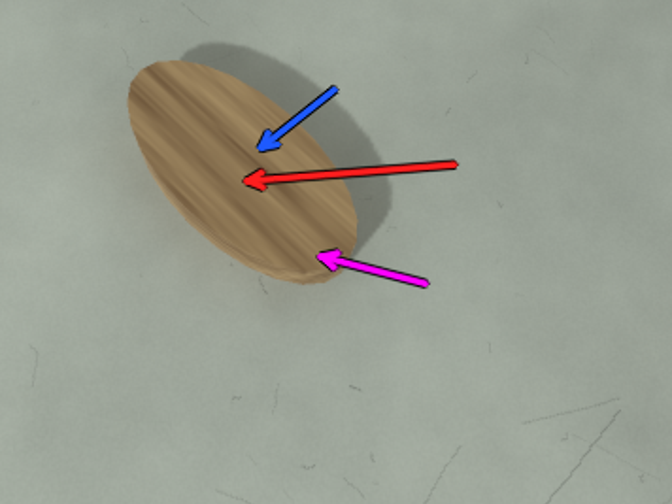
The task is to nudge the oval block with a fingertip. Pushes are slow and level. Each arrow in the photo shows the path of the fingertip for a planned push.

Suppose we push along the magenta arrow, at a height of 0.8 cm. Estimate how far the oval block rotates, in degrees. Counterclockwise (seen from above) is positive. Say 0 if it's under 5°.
-14
